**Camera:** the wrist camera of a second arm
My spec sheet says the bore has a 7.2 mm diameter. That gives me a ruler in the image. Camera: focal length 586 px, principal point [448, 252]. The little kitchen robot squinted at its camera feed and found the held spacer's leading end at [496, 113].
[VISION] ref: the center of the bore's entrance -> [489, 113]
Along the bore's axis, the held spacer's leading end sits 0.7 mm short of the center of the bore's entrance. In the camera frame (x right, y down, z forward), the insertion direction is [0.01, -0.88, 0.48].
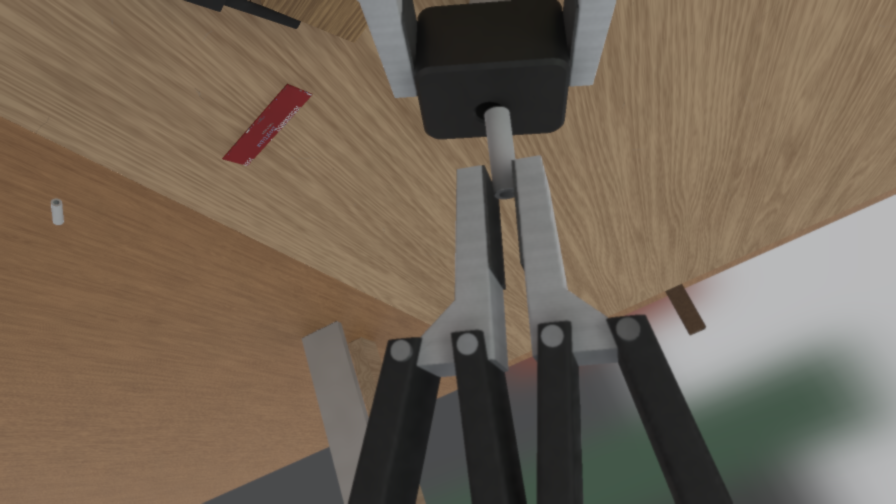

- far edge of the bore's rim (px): [489, 122]
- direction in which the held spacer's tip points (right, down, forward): [-0.08, -0.94, 0.32]
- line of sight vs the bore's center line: 48°
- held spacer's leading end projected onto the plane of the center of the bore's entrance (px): [496, 111]

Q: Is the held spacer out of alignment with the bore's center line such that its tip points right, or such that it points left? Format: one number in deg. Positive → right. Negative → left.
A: -4

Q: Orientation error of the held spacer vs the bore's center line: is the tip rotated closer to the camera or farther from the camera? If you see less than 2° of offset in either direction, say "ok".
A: closer
